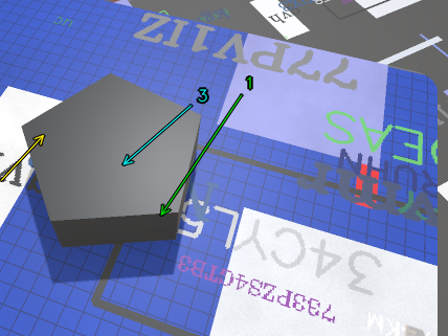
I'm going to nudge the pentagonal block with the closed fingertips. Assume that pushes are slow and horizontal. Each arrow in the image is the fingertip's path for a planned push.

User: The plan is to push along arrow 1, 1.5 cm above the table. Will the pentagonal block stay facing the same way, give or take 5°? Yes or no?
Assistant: No
